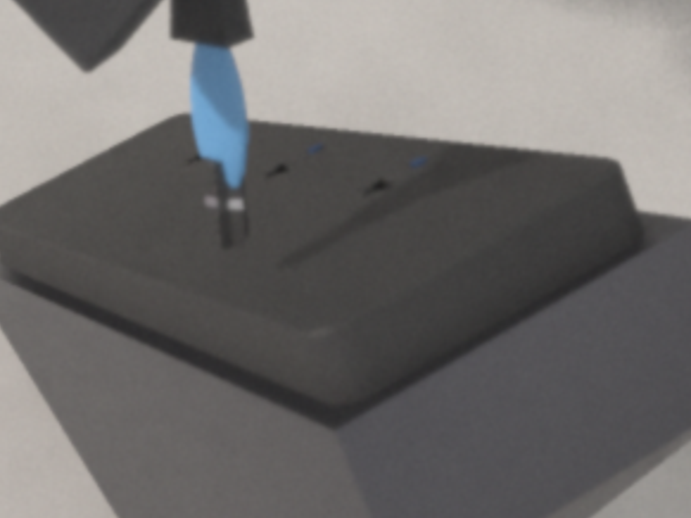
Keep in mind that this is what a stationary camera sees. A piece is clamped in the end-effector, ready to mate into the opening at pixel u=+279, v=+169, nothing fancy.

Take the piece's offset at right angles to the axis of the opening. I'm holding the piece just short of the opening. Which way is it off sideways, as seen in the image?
Left.
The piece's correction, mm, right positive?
8.6 mm
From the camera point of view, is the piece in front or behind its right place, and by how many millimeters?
In front, 42.6 mm
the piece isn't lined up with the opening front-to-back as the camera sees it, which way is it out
forward, toward the camera
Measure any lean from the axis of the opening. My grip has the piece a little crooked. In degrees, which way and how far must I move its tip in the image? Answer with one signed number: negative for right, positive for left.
-16°
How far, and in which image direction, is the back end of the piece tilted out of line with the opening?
16° to the right
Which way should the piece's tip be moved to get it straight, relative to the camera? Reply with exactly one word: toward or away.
toward
